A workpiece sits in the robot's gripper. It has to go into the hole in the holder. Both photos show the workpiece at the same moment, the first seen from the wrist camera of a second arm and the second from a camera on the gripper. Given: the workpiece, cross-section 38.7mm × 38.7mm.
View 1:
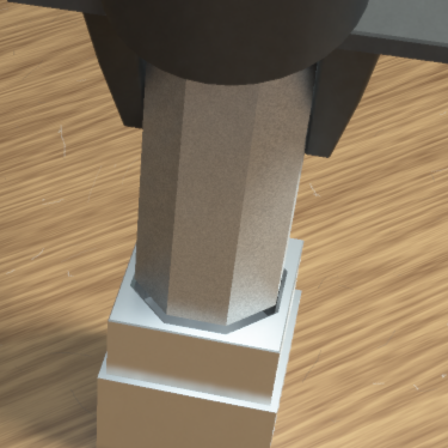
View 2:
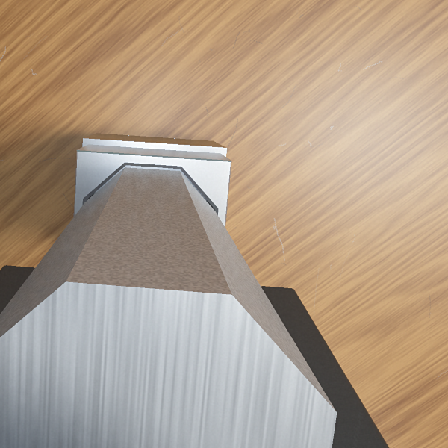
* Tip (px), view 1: (209, 272)
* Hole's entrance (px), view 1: (209, 278)
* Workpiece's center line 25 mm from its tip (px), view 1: (218, 199)
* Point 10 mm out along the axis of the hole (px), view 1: (212, 250)
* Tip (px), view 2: (148, 233)
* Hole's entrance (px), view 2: (148, 230)
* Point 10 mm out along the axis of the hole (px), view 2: (147, 241)
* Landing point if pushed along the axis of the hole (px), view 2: (148, 231)
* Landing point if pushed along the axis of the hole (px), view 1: (209, 278)
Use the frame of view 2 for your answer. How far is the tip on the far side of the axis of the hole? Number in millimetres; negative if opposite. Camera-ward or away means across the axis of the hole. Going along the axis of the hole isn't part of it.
0.0
